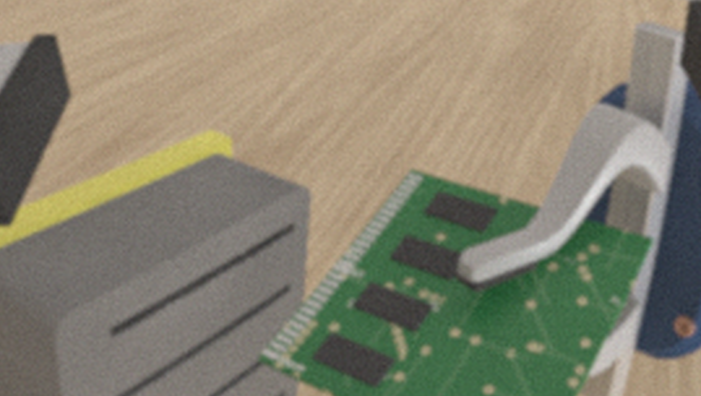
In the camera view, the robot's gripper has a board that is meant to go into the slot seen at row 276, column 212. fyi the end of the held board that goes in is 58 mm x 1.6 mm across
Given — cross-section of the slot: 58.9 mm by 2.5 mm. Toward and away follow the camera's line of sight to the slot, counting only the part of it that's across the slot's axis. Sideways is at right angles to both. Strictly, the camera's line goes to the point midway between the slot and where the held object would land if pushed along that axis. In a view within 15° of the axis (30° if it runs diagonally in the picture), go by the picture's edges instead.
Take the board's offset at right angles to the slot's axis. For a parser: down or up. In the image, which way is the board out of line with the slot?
up

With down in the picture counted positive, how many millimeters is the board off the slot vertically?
-14.8 mm

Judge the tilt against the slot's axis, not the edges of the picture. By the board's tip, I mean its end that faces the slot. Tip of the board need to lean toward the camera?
Yes

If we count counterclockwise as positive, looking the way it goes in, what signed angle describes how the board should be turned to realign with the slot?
-22°

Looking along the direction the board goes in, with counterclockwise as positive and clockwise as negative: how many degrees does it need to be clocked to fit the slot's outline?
-22°

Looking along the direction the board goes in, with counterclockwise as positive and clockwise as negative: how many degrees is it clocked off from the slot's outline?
22°

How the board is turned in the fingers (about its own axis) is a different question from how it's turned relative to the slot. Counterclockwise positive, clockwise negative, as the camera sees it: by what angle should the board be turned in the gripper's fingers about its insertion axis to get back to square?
-22°

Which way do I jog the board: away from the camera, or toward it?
toward

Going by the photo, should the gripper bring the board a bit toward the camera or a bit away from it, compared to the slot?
A bit toward the camera, 7.1 mm.

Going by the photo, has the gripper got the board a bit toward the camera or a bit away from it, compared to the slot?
A bit away from the camera, 7.1 mm.
